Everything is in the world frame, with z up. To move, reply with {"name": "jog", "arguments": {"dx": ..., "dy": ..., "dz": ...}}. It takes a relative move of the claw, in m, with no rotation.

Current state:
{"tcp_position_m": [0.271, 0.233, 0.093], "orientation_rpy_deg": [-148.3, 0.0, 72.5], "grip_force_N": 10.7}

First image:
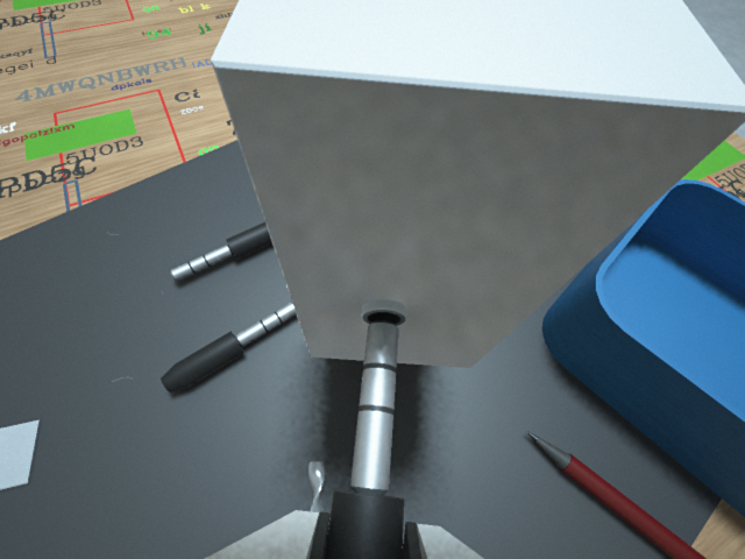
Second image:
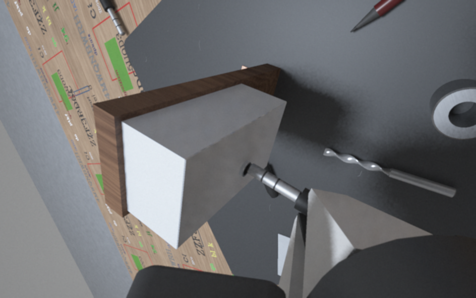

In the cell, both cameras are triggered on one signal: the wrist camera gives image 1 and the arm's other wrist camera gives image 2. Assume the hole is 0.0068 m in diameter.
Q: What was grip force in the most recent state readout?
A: 10.7 N
